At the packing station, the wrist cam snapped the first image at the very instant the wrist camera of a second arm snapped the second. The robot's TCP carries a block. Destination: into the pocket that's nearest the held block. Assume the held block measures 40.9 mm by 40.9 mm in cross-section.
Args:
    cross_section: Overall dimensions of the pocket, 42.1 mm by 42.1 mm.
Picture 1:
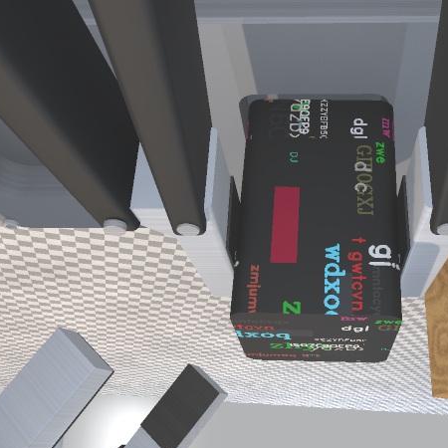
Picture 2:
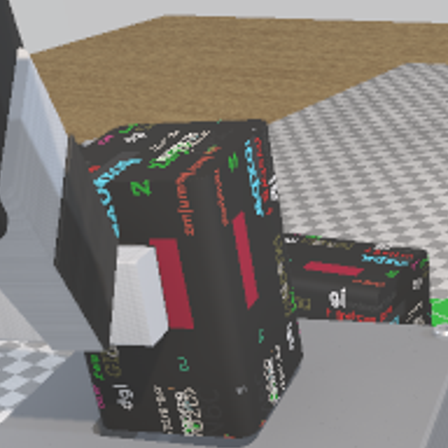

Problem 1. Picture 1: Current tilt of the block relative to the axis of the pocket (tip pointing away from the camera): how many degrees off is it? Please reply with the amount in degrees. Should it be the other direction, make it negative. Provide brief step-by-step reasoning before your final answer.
Tip at (320, 145)
50 mm back along its center line: (316, 295)
If it were straight, that would be at (320, 297)
The difference has a component of 1.7 px closer to the camera
At about 1.26 px/mm, that's 1.7 / 1.26 = 1.3 mm
Its rear end leans asin(1.3 / 50) = 1° that way, so its tip points farther from the camera
=> 1

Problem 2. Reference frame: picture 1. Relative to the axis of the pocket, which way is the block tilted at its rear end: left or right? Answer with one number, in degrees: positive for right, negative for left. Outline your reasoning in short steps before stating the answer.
Tip at (320, 145)
50 mm back along its center line: (316, 295)
If it were straight, that would be at (320, 297)
The difference has a component of 4.0 px left
At about 3.67 px/mm, that's 4.0 / 3.67 = 1.1 mm
Its rear end leans asin(1.1 / 50) = 1° that way, so its tip points right
=> -1

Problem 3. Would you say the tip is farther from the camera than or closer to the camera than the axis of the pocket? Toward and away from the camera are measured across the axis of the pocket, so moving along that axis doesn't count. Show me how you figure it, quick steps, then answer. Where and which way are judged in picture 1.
Picture 1: tip at (320, 145), pocket at (314, 140)
Picture 2: tip at (206, 388), pocket at (200, 395)
Let g be the gap along the axis, d the offset away from picture 1's camera, and s the offset to the right in picture 1
s ≈ 2.0 mm
In picture 1 it looks 1.5 mm out along the axis: 0.81 g + 0.58 d = 1.5
In picture 2 it looks 1.8 mm across the axis (right is positive): 0.88 d + 0.47 s = 1.8
Solving: g = 1.2 mm, d = 1.0 mm
=> farther

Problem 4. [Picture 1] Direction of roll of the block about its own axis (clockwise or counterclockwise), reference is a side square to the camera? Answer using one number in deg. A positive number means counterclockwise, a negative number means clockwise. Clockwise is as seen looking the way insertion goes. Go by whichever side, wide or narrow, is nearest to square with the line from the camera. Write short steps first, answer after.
Across its tip, its midline runs from (254, 144) to (387, 146)
Square to the camera, that would run from (254, 143) to (387, 146)
So it's rolled about 1° counterclockwise
=> 1
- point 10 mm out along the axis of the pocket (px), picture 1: (313, 167)
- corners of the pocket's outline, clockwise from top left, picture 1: (236, 94), (390, 93), (376, 176), (252, 177)
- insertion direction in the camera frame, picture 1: [0.01, -0.92, 0.39]
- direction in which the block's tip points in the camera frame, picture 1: [0.03, -0.91, 0.41]
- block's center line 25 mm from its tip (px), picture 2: (188, 299)
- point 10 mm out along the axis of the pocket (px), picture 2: (194, 360)
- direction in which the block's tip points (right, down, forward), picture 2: [0.13, 0.89, 0.43]
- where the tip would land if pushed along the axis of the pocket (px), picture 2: (206, 392)
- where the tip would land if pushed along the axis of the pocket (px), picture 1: (320, 142)

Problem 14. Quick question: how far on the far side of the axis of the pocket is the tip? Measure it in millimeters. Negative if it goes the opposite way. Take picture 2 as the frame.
1.3

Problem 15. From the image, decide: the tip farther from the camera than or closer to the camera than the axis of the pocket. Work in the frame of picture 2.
farther

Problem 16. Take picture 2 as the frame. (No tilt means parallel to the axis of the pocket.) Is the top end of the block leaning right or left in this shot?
Left.

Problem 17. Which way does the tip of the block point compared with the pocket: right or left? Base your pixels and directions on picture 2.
Right
